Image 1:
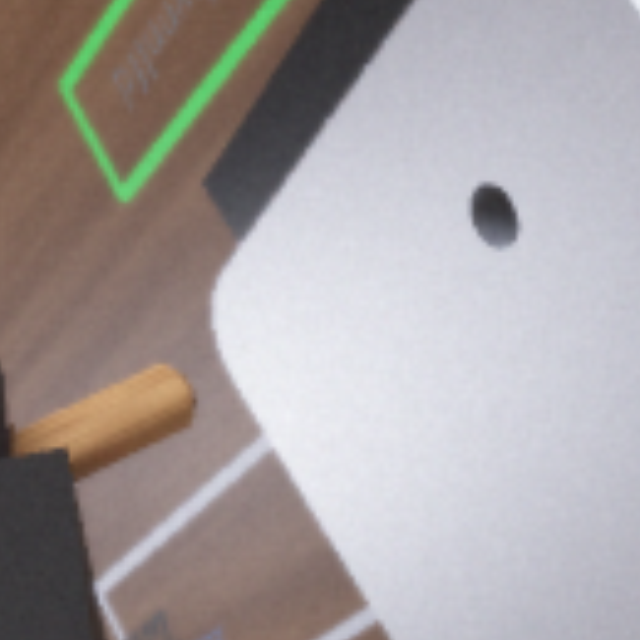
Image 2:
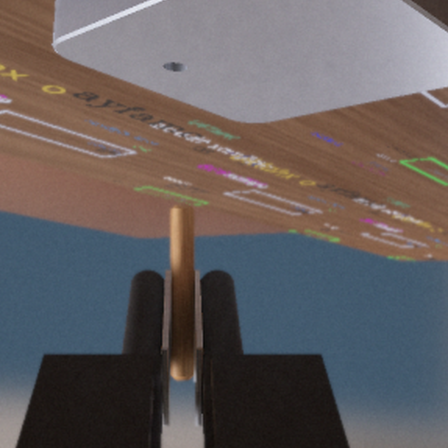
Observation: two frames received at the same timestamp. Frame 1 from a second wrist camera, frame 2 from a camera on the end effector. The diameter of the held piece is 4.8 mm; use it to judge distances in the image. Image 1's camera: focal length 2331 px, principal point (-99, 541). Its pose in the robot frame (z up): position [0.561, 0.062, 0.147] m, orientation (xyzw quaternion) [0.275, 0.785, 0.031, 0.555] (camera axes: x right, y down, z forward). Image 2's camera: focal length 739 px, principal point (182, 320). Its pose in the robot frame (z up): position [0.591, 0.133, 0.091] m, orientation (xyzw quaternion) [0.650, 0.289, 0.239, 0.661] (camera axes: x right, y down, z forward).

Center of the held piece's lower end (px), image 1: (182, 391)
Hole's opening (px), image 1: (494, 216)
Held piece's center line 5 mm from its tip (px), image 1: (122, 420)
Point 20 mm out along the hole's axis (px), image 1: (276, 303)
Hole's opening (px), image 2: (175, 67)
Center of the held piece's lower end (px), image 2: (182, 205)
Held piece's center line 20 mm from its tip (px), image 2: (182, 302)
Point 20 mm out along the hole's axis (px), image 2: (168, 162)
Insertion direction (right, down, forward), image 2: [0.07, -1.00, 0.01]
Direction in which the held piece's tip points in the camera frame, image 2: [0.00, -1.00, 0.00]
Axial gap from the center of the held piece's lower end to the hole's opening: 29 mm
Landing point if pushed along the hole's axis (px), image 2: (192, 67)
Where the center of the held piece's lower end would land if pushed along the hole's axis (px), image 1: (497, 262)
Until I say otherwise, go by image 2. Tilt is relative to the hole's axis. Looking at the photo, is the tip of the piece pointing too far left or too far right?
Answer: It's pointing too far left.
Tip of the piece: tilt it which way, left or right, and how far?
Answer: 4° to the right
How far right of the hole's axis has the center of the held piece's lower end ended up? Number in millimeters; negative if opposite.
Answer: +4
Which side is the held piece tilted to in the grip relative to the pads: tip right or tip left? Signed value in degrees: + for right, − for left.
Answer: 0
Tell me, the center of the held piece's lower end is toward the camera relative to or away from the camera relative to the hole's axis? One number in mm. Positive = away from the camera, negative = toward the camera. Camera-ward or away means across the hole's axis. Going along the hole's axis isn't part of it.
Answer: 0
